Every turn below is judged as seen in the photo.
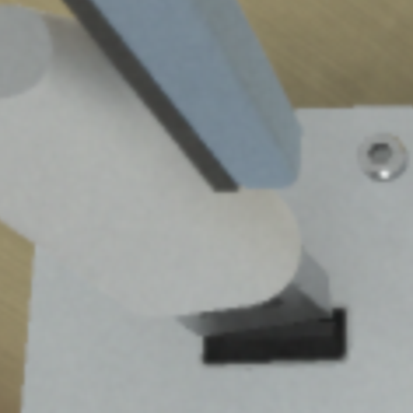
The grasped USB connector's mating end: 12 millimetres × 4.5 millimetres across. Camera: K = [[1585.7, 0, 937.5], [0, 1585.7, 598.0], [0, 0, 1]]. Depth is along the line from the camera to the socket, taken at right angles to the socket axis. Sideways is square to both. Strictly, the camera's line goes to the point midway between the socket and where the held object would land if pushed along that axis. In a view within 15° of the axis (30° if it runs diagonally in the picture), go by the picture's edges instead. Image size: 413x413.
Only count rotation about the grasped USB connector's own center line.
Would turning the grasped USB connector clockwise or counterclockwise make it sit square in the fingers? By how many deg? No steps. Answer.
6° clockwise
